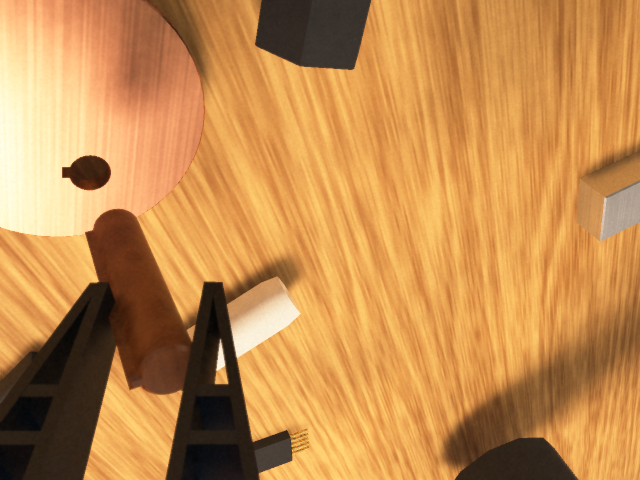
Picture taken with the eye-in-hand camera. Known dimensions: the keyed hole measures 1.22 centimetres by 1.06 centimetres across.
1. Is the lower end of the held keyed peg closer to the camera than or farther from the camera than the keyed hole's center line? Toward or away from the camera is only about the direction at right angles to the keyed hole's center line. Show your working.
Tip at [116, 227], keyed hole at [90, 173]
Gap along the axis ≈ 33.2 mm
Pushed straight in, it lands at [98, 157]
Its miss has a component of 14.1 px closer to the camera
Scale that way ≈ 3.39 px/mm
Offset = 14.1 / 3.39 = 4.2 mm
Final answer: Closer

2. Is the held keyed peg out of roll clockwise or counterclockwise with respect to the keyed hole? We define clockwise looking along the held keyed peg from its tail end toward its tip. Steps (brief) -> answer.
Across its tip, its midline runs from [92, 234] to [139, 221]
Matched to the keyed hole, that would run from [91, 228] to [139, 227]
So it's rolled about 16° counterclockwise
Final answer: Counterclockwise

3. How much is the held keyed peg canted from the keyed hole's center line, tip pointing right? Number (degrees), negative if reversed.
-3

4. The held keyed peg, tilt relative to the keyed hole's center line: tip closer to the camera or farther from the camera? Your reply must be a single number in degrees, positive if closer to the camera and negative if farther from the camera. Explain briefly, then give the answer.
If it were straight, the held keyed peg would be seen about 35° from end-on
It's seen about 28° from end-on
Its tail end leans 35 - 28 = 7° closer to the camera, so its tip points farther from the camera
Final answer: -7

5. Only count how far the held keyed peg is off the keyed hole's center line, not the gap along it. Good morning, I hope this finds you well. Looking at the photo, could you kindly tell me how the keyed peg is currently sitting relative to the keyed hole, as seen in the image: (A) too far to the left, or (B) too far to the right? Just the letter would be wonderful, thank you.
B
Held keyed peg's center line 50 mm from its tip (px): [167, 365]
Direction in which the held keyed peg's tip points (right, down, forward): [-0.41, -0.46, 0.78]
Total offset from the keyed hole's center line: 5.1 mm
